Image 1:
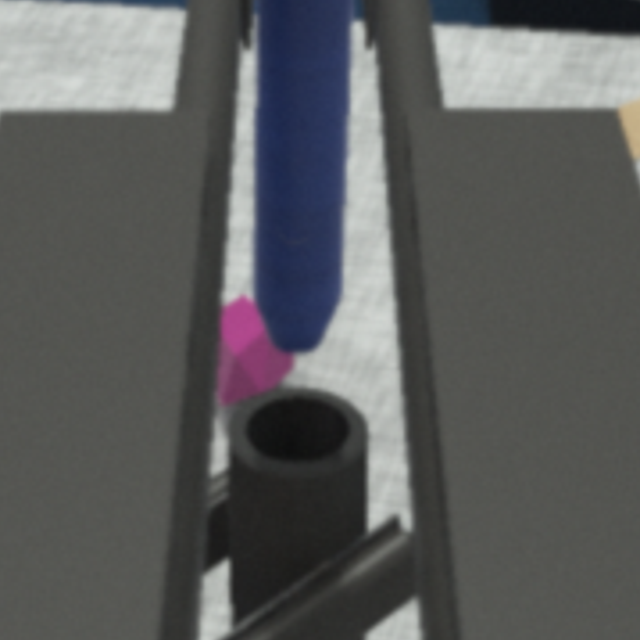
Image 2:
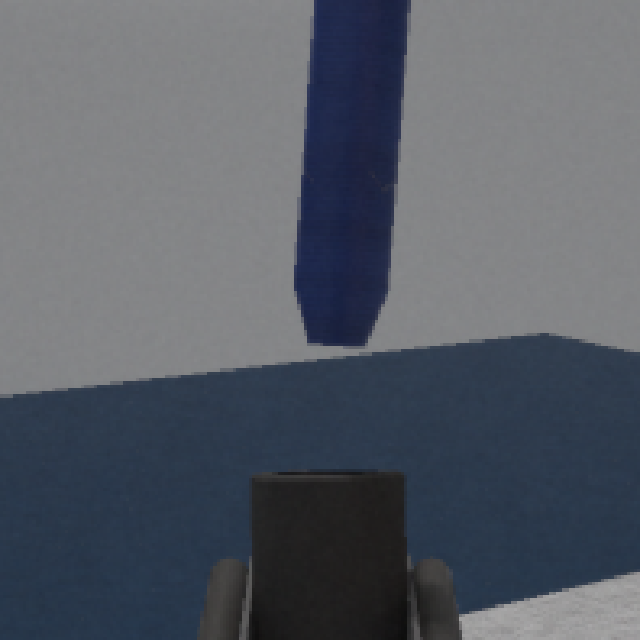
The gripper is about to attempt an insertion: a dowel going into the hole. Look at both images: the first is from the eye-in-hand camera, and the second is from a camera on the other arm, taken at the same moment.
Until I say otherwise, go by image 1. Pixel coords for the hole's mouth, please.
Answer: (297, 428)
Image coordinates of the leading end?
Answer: (295, 336)
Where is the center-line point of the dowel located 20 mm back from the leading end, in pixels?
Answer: (299, 189)
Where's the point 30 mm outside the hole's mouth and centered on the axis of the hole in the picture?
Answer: (296, 201)
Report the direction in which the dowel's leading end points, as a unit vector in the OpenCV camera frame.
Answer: [-0.02, 0.91, 0.42]
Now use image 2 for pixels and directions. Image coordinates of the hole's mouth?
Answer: (327, 472)
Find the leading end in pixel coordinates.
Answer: (336, 346)
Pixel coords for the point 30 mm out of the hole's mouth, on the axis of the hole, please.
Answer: (323, 191)
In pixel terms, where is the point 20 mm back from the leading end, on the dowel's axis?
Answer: (350, 156)
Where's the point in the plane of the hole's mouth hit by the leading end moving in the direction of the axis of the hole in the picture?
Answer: (338, 473)
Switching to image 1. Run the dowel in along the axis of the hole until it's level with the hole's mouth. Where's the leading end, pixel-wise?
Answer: (296, 436)
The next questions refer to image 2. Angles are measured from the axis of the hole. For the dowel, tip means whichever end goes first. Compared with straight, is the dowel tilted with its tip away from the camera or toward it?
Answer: It's tilted with its tip away from the camera.
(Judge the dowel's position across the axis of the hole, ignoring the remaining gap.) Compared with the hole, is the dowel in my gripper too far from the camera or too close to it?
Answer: It's too close to the camera.
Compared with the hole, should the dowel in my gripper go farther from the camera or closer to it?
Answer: It should go farther from the camera.
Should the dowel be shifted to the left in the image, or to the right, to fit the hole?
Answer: It should be shifted to the left.
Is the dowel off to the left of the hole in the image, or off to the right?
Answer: It's off to the right.
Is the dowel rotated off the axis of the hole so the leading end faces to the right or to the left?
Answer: Left
